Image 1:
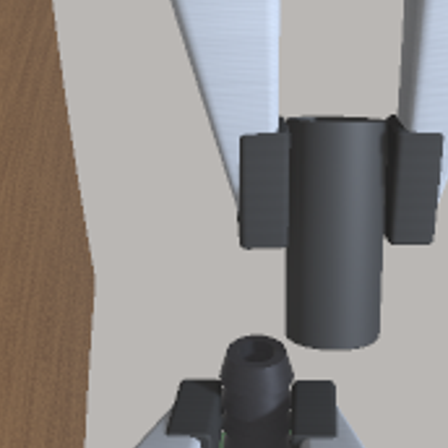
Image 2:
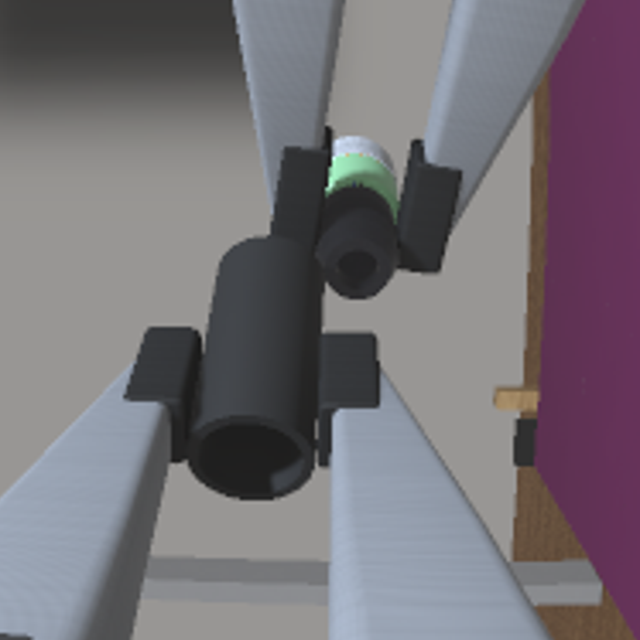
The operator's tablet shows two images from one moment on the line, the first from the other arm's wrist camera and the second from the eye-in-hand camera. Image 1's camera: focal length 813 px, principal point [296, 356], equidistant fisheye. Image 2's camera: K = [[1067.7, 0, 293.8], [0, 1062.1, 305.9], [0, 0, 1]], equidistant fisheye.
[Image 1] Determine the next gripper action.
Swing the held hose's tail end 15° toward the camera, pivoting on its leading end. Shift the held hose 13.4 mm left and 2.4 mm toward the camera. Then push it straight on.
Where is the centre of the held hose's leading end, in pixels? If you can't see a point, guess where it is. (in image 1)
[332, 335]
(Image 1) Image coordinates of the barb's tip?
[256, 351]
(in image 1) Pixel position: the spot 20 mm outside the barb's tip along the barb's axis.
[255, 251]
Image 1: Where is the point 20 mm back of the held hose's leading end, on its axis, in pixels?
[334, 225]
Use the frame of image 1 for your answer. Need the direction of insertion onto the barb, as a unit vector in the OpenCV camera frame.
[-0.02, 0.82, 0.57]
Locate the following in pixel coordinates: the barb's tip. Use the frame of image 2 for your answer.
[357, 270]
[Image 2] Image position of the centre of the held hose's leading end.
[270, 277]
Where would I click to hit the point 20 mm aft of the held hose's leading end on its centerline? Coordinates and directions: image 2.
[260, 364]
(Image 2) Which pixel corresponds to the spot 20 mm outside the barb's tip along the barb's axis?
[360, 325]
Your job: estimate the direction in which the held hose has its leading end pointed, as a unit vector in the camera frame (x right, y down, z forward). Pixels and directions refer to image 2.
[0.06, -0.64, 0.76]
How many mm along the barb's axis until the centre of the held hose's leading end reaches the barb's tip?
2.2 mm
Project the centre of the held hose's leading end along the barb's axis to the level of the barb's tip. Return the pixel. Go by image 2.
[271, 272]
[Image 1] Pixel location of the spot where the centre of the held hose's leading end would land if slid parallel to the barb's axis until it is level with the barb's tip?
[331, 345]
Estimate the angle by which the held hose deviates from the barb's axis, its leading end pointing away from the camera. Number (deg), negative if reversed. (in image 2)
-15
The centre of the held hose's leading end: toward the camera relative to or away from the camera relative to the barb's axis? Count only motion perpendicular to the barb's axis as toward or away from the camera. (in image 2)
Away
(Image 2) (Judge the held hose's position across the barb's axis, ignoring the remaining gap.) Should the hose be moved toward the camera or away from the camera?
toward the camera
